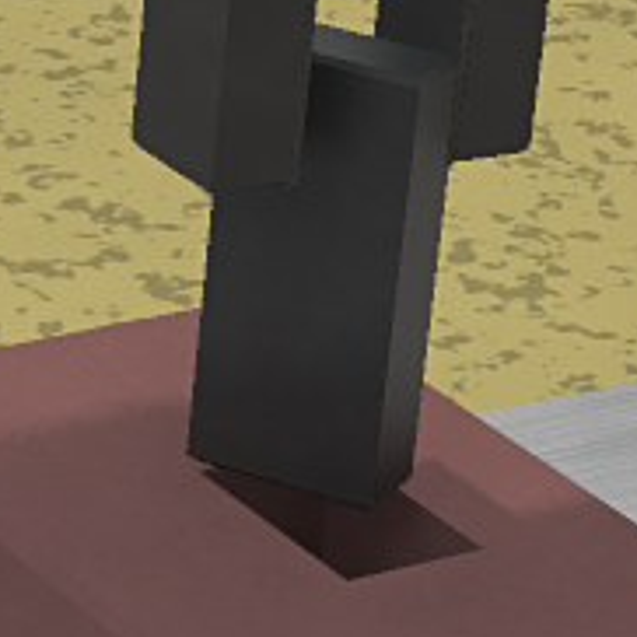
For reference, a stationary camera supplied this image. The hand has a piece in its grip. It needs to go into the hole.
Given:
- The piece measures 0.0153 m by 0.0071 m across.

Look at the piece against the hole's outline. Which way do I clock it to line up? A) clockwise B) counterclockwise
A
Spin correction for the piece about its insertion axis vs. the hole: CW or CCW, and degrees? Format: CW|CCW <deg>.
CW 31
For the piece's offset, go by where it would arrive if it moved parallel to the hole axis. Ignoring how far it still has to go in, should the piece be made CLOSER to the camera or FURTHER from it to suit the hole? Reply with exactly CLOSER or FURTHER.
CLOSER
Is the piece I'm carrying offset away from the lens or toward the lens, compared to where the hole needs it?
It's offset away from the lens.
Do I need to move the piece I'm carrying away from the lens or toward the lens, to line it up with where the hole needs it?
I need to move it toward the lens.
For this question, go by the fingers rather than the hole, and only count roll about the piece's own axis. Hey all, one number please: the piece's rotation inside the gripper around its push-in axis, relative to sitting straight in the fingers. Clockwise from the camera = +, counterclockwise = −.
-31°
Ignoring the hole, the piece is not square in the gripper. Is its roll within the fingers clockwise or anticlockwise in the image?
Anticlockwise
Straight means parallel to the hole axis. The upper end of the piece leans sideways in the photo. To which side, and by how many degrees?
Right, 2°
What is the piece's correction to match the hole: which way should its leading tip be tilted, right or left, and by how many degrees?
Right, 2 degrees
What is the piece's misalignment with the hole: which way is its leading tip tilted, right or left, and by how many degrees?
Left, 2 degrees
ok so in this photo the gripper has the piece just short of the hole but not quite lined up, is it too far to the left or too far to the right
too far to the left
